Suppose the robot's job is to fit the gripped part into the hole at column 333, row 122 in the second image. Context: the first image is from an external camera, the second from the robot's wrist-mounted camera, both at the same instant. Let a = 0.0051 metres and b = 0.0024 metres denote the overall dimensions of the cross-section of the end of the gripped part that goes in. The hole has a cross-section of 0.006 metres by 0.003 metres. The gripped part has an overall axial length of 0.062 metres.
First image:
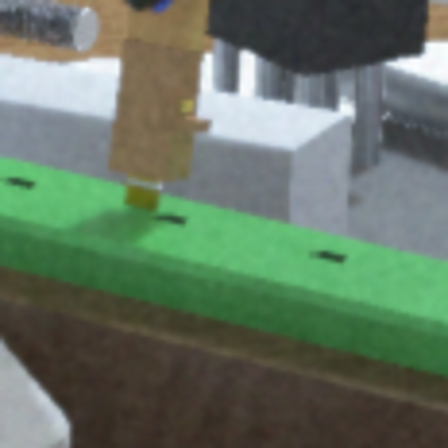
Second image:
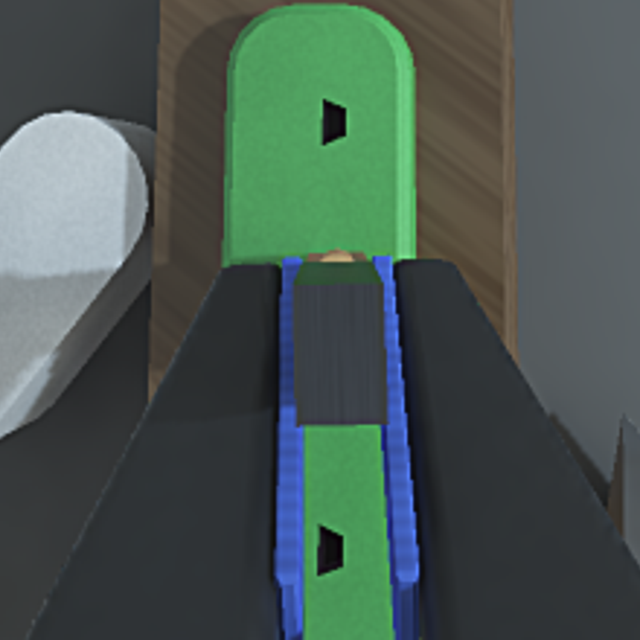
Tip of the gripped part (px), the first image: (144, 207)
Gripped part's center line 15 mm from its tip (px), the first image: (157, 98)
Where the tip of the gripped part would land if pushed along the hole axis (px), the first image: (144, 210)
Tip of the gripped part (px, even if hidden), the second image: (337, 288)
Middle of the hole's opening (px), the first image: (19, 182)

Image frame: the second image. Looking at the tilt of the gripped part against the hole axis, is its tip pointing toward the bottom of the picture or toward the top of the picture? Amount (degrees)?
0.8 degrees down
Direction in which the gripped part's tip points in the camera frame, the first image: [-0.12, 0.98, 0.16]
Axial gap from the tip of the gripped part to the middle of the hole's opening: 0.4 mm

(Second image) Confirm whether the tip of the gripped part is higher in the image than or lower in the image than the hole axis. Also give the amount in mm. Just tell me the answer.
20.2 mm lower

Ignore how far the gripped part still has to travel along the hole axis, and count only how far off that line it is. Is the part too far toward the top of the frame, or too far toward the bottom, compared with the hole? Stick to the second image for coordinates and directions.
Too far toward the bottom
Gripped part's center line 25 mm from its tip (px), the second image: (338, 308)
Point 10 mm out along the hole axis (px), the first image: (21, 113)

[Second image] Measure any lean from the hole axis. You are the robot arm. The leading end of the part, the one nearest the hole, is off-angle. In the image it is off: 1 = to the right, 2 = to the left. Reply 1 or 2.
2

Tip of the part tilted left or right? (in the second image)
Left
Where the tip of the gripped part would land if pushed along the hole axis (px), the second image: (338, 288)
